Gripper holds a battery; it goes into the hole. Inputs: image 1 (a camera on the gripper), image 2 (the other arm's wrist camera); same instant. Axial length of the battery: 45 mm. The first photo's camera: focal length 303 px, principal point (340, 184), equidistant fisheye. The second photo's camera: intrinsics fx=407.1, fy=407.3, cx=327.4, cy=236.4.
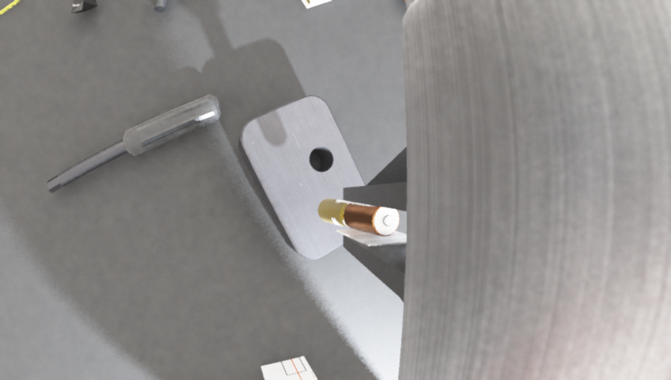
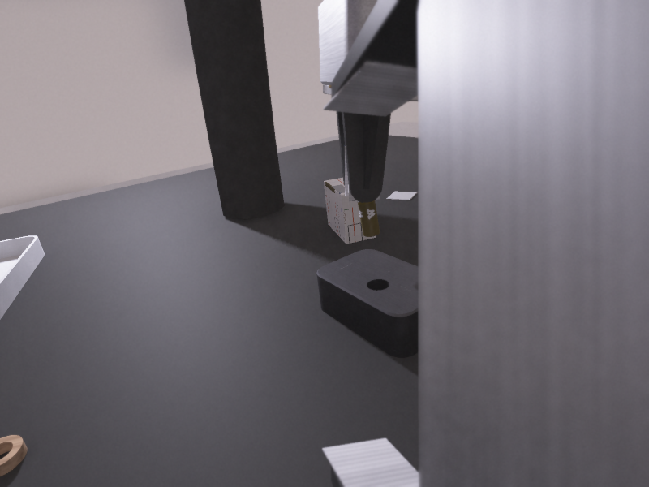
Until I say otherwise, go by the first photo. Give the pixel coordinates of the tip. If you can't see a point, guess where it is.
(328, 210)

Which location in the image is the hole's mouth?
(321, 159)

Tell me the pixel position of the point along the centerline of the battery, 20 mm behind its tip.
(350, 214)

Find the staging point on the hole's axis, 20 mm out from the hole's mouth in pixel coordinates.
(335, 155)

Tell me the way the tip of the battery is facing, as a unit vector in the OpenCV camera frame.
[-0.46, 0.00, 0.89]

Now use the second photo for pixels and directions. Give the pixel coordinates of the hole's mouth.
(378, 284)

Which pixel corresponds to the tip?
(371, 233)

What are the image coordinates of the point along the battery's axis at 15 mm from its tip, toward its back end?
(367, 211)

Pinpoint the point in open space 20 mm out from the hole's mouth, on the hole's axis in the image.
(376, 253)

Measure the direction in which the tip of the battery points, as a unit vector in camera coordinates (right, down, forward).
[0.19, 0.91, 0.37]

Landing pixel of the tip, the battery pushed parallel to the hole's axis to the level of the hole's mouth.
(373, 265)

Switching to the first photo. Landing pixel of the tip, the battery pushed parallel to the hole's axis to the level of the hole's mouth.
(313, 207)

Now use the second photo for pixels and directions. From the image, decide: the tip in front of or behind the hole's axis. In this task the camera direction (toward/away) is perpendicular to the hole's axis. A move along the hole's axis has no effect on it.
behind

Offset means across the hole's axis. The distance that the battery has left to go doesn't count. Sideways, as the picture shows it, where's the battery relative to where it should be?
Too far left

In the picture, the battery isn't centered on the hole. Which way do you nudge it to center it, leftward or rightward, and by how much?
Rightward, 1.9 mm

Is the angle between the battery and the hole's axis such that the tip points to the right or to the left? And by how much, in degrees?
5.0° right

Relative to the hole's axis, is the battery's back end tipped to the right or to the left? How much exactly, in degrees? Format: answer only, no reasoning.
5.0° left
